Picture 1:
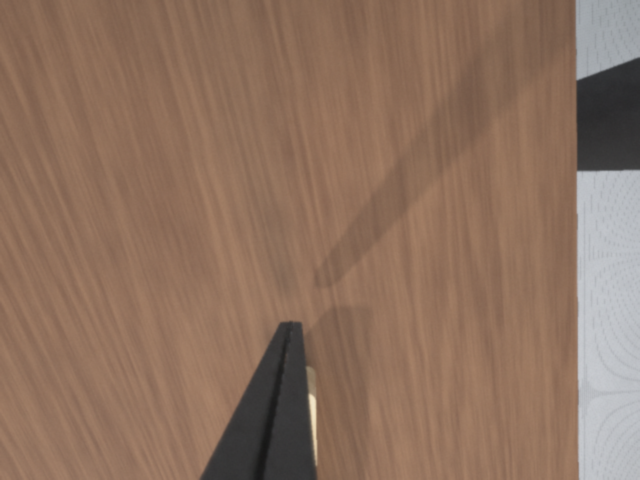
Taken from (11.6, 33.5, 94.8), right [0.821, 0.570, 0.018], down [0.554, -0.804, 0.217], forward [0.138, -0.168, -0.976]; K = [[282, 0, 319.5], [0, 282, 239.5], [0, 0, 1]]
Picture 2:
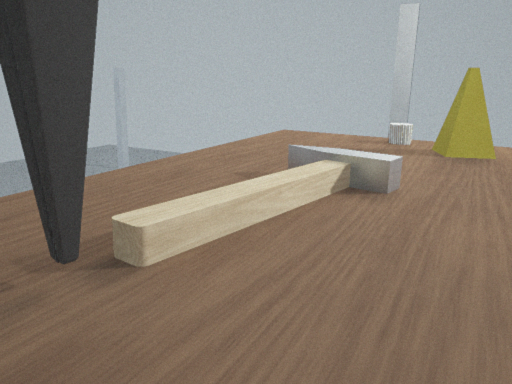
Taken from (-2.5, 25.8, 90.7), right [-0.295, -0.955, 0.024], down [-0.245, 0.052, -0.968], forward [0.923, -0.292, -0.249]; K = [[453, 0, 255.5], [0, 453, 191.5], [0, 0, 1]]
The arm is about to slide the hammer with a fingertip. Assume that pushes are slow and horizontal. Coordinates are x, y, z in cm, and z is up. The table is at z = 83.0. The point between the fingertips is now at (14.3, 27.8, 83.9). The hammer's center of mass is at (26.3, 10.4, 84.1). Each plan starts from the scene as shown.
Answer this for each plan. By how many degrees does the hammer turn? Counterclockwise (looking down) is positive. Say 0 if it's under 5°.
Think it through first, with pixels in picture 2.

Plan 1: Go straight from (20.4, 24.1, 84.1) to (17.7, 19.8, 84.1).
Center of mass: (339, 170)
Path: (153, 203) to (249, 213)
Looking along the push, its line passes 12.2 cm right of the center of mass.
Pushing on the right turns it counterclockwise.
Answer: 14

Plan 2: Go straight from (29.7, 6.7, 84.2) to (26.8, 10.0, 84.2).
Center of mass: (339, 170)
Path: (361, 159) to (341, 167)
Looking along the push, its line passes 0.1 cm right of the center of mass.
That leaves almost no lever to turn it.
Answer: 0

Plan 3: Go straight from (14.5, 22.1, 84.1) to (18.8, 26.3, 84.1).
Center of mass: (339, 170)
Path: (215, 240) to (108, 216)
Looking along the push, its line passes 16.6 cm left of the center of mass.
Pushing on the left turns it clockwise.
Answer: -14

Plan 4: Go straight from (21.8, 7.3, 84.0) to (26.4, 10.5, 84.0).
Center of mass: (339, 170)
Path: (415, 184) to (337, 172)
Looking along the push, its line passes 0.1 cm left of the center of mass.
That leaves almost no lever to turn it.
Answer: 0

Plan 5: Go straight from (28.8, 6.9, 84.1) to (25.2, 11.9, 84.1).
Center of mass: (339, 170)
Path: (365, 162) to (327, 175)
The line of the push goes through the center of mass.
That leaves almost no lever to turn it.
Answer: 0
